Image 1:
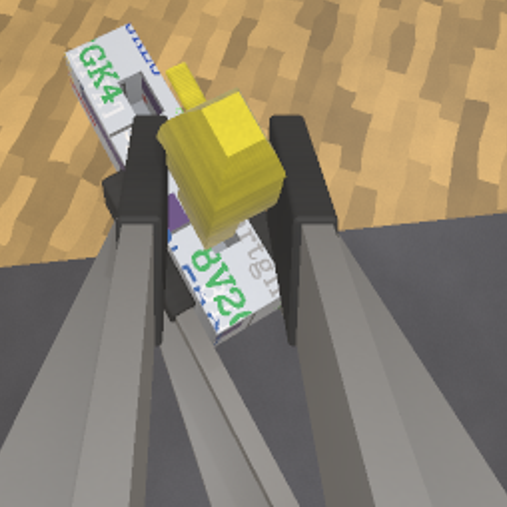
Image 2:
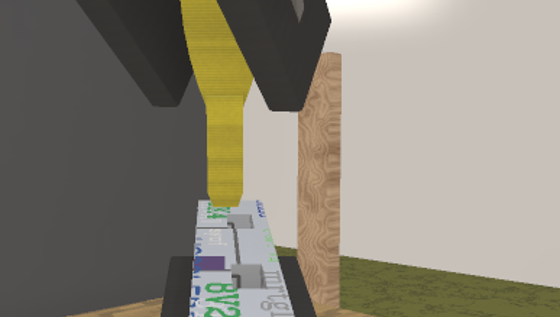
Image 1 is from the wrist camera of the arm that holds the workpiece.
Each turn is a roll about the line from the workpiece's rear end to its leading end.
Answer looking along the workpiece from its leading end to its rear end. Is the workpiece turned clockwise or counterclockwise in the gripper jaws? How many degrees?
28 degrees clockwise

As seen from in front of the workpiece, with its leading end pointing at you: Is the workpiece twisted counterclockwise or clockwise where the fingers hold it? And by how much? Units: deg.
28 degrees clockwise
